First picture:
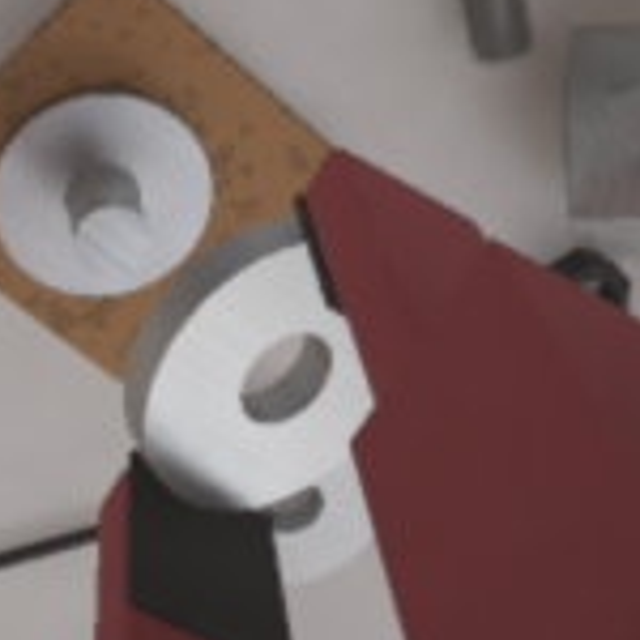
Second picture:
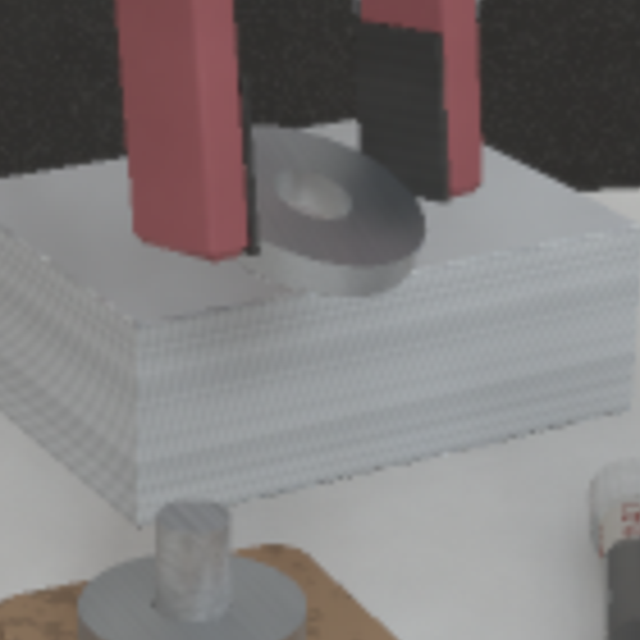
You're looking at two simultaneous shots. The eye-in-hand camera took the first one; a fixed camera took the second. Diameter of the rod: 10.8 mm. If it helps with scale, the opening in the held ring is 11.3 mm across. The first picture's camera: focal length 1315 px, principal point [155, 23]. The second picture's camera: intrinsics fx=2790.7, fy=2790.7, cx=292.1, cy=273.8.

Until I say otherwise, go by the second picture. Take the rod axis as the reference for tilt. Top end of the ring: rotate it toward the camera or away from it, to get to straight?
Away
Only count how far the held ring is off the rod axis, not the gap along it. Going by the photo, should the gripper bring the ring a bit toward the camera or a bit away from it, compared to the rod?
A bit toward the camera, 4.1 mm.
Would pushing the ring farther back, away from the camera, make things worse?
Yes
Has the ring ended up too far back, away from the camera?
Yes
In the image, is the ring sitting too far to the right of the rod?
Yes
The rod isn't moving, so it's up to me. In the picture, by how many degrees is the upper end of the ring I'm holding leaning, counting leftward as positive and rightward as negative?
-16°
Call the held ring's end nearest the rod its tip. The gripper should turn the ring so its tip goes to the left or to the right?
So the tip goes to the right.
